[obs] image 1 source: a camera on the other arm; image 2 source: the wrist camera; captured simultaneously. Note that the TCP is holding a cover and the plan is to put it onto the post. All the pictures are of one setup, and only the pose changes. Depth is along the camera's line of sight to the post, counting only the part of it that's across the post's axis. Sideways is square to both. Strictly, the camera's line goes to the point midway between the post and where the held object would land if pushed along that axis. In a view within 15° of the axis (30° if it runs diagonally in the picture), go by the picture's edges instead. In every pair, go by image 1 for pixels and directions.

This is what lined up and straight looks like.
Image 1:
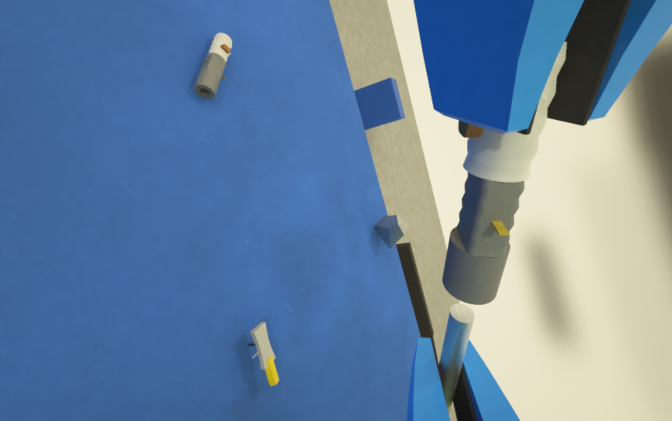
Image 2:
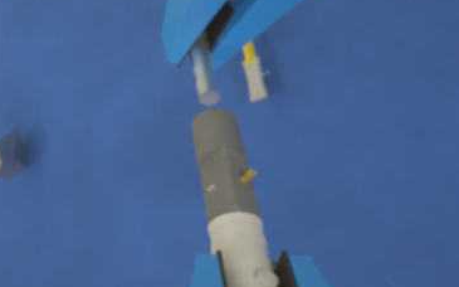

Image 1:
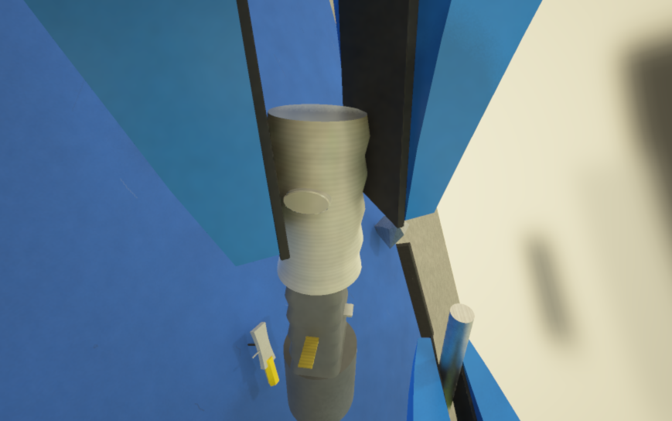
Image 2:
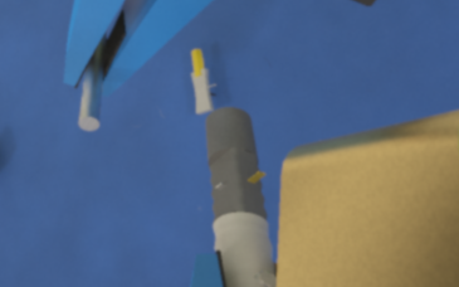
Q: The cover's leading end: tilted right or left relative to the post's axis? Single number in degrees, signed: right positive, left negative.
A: -2
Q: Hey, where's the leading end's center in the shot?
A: [321, 391]
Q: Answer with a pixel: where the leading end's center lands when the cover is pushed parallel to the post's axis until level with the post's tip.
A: [322, 398]
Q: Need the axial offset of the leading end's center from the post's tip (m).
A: 0.0021 m

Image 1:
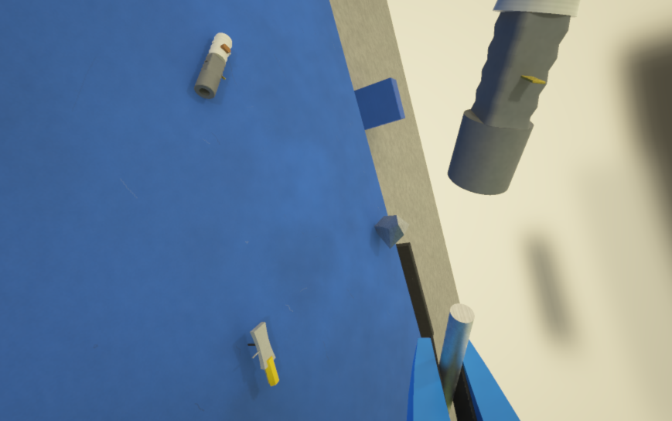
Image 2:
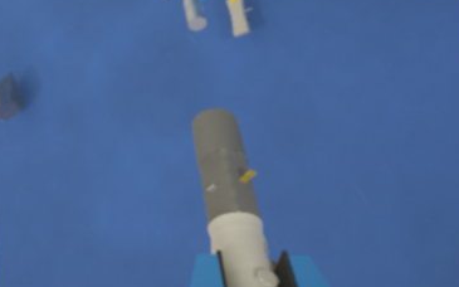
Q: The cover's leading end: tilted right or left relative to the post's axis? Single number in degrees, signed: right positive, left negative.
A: -6
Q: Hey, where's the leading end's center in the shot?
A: [476, 180]
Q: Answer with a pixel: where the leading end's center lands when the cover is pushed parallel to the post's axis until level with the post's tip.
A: [452, 300]
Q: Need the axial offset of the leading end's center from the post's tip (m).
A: 0.0302 m
